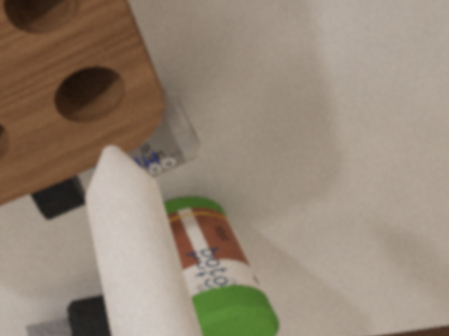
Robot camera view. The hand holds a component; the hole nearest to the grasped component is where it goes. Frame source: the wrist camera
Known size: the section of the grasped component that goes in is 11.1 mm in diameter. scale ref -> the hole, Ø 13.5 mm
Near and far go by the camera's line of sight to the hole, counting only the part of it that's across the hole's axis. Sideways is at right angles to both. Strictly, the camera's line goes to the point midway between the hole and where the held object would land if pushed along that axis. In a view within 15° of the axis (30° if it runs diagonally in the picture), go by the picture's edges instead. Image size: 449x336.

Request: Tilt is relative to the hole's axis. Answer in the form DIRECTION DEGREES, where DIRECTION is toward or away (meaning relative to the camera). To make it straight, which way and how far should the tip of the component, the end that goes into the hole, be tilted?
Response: toward 2.3
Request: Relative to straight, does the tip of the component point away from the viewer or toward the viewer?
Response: away
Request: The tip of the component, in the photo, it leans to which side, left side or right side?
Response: right
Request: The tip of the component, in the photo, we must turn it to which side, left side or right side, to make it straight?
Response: left
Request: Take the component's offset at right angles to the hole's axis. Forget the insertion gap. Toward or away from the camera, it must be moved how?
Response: Away from the camera
